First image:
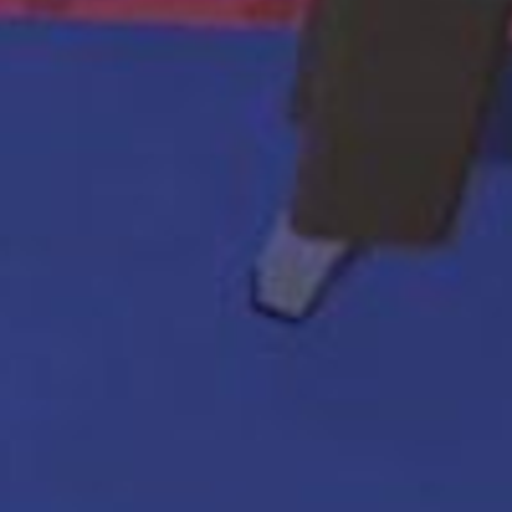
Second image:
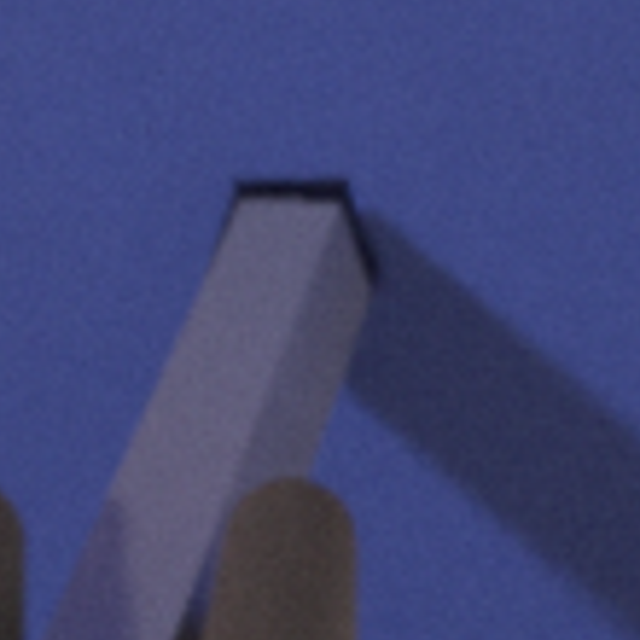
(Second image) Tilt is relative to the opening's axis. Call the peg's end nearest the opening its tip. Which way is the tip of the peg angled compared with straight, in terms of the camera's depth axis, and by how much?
Toward the camera, 7°
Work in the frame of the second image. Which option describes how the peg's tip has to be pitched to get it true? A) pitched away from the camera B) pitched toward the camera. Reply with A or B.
A
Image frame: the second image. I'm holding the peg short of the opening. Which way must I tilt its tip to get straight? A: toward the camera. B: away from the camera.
B
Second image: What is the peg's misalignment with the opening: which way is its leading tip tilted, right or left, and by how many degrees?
Right, 5 degrees
